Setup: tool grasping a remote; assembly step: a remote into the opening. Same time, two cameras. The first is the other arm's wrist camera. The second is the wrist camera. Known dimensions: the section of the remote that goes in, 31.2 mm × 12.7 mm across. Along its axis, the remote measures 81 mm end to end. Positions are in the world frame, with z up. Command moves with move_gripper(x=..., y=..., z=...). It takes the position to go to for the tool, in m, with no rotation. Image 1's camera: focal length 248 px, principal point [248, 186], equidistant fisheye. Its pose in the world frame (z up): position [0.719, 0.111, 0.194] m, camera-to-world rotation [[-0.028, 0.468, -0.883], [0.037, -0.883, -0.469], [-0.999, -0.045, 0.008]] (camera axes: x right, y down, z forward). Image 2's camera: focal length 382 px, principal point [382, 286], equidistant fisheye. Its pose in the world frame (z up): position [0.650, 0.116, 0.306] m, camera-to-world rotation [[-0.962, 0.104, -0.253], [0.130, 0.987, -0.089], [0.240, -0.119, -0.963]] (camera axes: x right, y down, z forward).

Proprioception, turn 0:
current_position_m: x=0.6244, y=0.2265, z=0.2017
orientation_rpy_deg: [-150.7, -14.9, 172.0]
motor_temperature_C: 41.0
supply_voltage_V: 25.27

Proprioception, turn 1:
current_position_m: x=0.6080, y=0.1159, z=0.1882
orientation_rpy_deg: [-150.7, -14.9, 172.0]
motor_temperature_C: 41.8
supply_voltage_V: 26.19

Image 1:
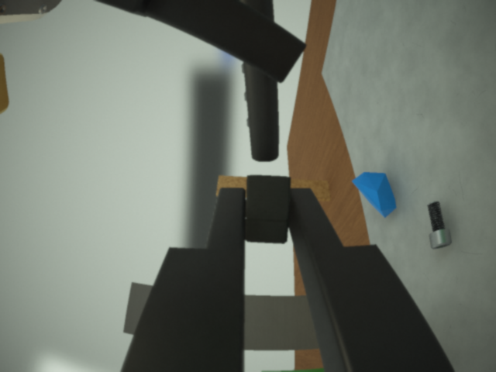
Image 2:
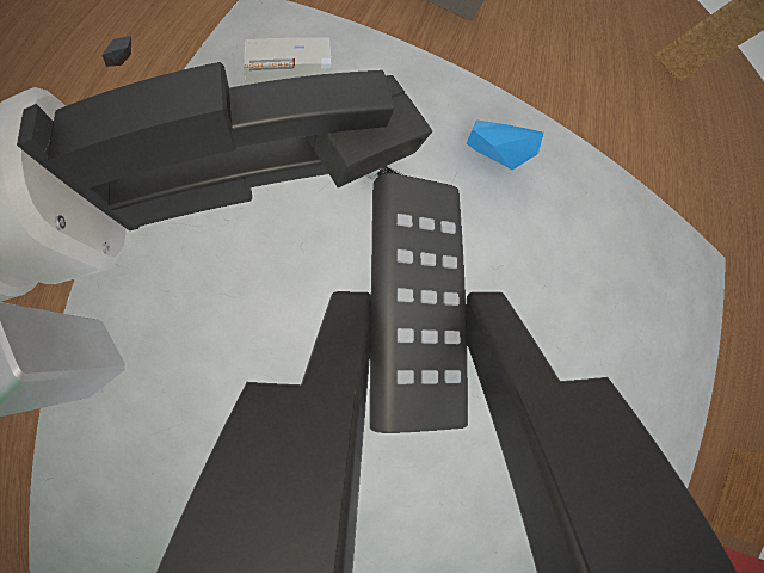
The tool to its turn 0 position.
move_gripper(x=0.6244, y=0.2265, z=0.2017)
